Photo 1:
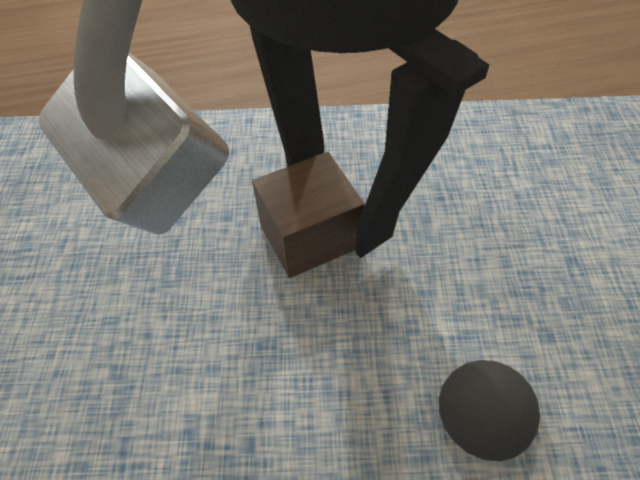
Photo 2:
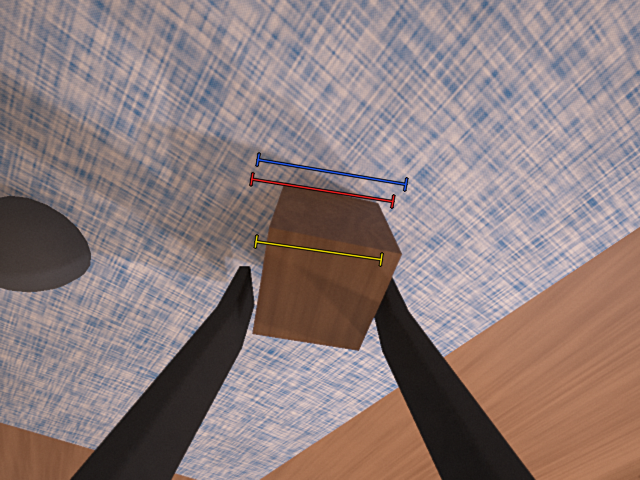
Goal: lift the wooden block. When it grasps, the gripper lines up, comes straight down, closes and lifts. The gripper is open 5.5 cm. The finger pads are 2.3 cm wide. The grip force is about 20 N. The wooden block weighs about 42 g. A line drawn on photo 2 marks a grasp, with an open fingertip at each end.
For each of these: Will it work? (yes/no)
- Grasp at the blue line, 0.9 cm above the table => no
